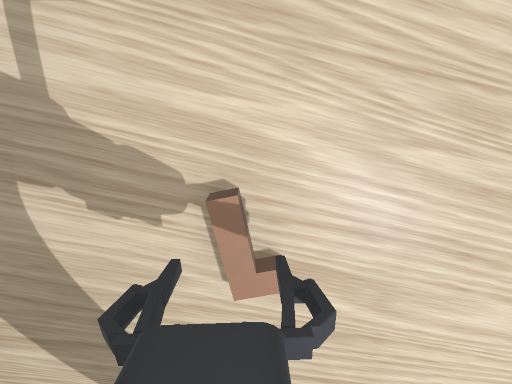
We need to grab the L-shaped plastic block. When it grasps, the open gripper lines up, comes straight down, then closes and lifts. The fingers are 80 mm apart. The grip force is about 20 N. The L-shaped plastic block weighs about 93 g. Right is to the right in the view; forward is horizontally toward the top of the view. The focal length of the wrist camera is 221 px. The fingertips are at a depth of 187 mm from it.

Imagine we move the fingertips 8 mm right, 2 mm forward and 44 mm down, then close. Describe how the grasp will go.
It's held firmly, and lifts cleanly.

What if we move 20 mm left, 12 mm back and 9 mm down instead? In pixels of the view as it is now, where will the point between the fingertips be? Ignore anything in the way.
[207, 269]

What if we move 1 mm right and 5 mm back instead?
[229, 269]

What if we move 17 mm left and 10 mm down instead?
[210, 257]

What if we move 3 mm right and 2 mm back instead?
[231, 265]
